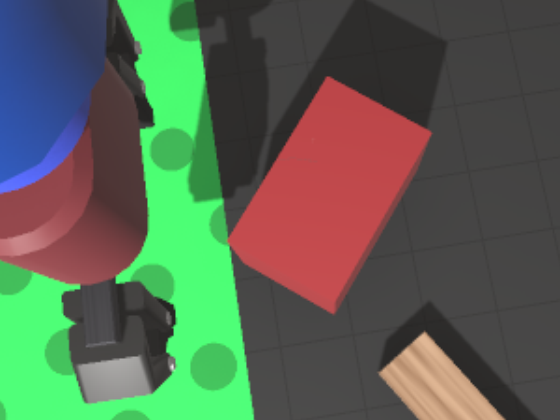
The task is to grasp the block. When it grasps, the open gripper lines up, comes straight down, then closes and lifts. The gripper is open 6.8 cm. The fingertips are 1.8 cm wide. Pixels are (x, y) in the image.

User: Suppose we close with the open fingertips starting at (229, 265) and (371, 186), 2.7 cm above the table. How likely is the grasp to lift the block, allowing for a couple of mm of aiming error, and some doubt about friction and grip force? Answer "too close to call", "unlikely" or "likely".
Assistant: unlikely
